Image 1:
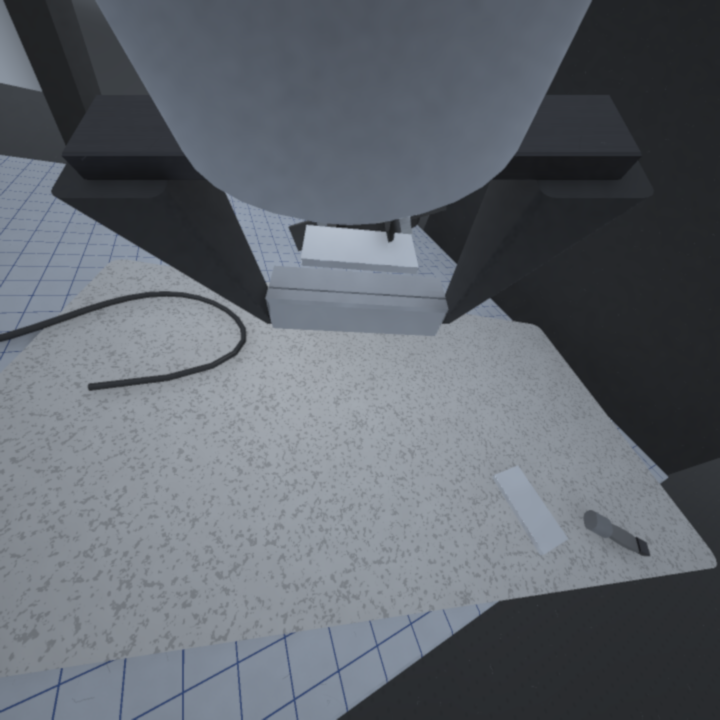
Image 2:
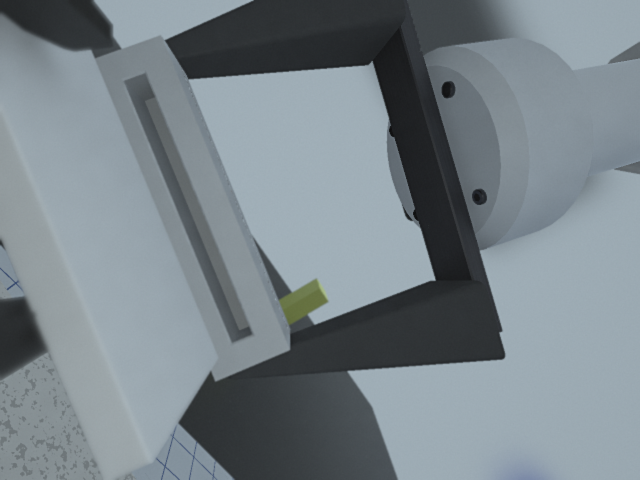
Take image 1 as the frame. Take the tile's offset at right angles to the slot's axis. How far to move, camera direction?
3.4 mm toward the camera.
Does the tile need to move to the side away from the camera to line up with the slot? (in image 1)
No
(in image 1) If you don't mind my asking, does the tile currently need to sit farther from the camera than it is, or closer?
closer
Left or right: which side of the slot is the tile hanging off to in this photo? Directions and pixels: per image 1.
right
